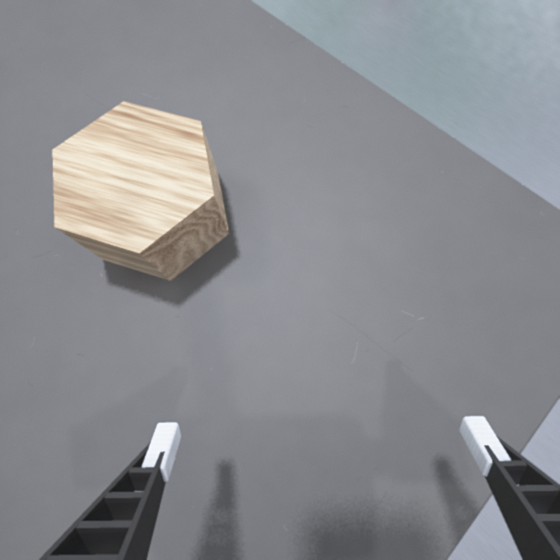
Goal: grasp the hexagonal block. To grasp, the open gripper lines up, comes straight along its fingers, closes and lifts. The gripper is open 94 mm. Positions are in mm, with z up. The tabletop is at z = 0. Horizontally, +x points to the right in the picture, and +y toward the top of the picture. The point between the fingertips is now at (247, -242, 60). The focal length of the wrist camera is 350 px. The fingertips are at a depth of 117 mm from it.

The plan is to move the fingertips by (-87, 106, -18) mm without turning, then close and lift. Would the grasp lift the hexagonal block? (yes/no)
yes

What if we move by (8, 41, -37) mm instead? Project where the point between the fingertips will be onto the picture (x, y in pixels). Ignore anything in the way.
(326, 324)

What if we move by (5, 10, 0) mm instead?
(334, 394)
